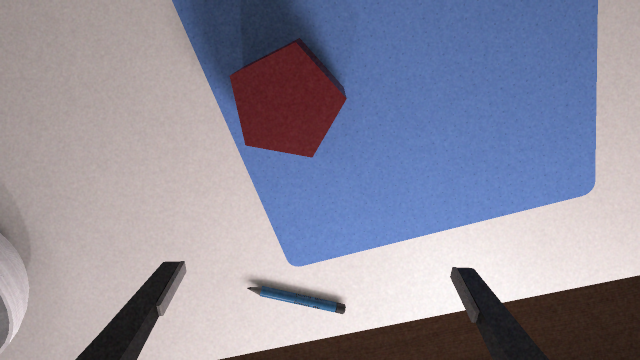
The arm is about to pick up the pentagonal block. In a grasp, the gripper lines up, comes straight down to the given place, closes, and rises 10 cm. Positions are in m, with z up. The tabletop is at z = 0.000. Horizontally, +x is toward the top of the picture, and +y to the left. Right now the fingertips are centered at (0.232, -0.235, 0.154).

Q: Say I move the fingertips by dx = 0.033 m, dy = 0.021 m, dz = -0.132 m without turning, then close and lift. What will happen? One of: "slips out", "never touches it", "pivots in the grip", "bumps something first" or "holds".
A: holds
